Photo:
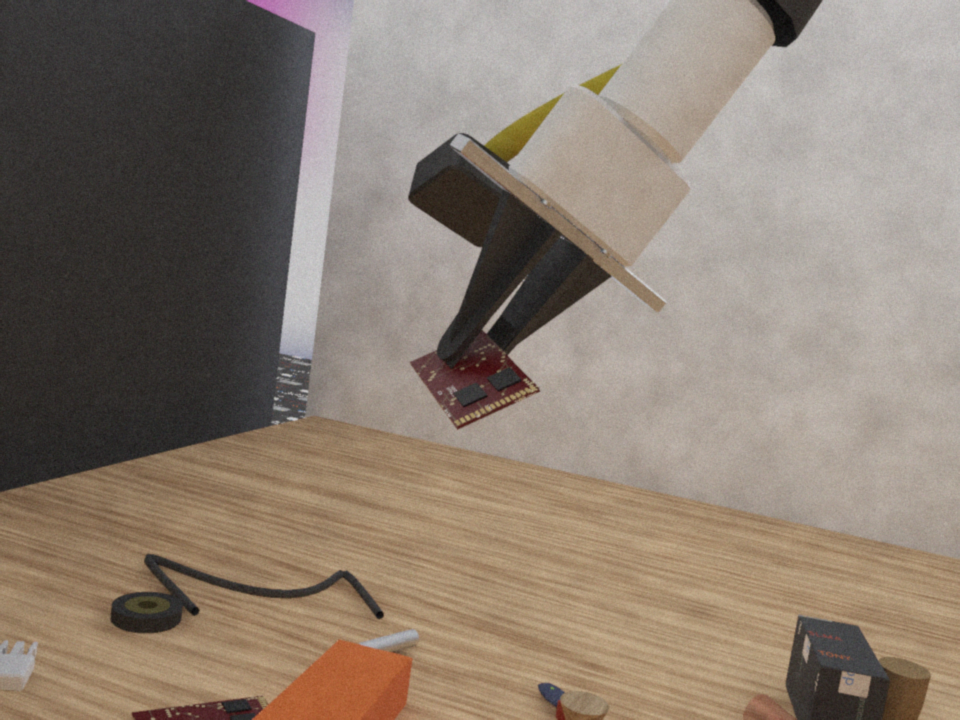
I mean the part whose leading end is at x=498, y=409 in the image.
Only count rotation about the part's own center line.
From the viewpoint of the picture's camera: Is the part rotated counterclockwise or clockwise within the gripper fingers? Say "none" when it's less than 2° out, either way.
clockwise
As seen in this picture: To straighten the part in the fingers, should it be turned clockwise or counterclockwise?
counterclockwise
